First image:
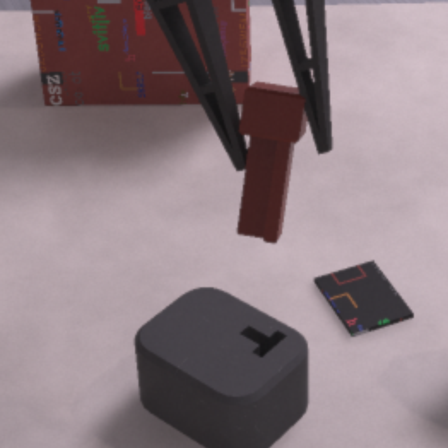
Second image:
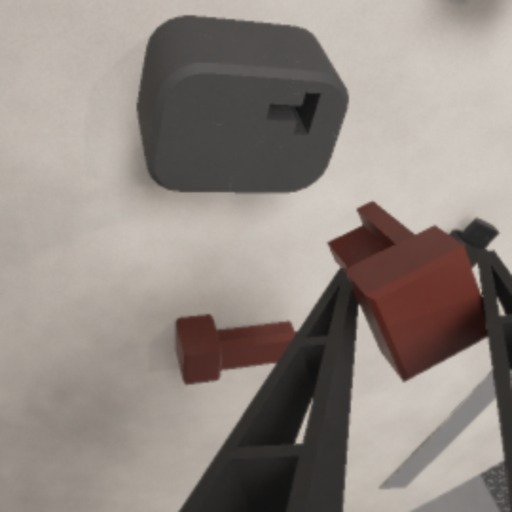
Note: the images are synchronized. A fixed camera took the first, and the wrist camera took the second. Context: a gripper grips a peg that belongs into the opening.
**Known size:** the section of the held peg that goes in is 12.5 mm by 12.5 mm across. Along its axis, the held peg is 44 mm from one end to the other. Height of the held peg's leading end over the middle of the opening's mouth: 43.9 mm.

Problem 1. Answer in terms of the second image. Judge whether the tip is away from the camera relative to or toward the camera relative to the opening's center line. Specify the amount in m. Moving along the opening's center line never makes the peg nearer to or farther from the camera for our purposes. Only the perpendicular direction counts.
away, 0.0032 m
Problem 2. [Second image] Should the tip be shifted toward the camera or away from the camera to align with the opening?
toward
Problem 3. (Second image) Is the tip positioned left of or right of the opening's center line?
right
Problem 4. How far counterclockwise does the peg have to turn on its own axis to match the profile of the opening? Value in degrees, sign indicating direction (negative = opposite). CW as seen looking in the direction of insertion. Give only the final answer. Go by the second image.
-30
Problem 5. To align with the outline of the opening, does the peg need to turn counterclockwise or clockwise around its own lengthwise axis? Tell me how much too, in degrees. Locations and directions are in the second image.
clockwise, 30°
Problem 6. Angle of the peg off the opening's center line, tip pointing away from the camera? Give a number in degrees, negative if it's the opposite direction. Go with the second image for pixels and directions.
26
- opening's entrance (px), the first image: [259, 338]
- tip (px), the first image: [258, 236]
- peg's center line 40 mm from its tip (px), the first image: [277, 103]
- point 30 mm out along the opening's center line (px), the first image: [257, 265]
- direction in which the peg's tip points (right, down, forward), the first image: [-0.14, 0.98, 0.16]
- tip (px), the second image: [356, 238]
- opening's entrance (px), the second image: [291, 113]
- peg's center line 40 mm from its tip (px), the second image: [425, 307]
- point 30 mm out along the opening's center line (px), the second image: [327, 188]
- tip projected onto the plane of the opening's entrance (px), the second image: [298, 120]
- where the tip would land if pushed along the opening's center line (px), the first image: [261, 345]
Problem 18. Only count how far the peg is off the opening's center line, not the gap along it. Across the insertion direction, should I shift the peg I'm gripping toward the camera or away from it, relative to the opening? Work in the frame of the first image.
I should shift it away from the camera.
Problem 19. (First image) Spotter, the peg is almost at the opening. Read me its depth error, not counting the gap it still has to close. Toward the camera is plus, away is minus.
+3.3 mm
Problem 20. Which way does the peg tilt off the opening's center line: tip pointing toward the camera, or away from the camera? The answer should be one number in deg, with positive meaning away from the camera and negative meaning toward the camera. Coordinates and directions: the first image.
-26
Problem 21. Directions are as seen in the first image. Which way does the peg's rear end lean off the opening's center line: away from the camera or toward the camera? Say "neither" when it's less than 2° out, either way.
away
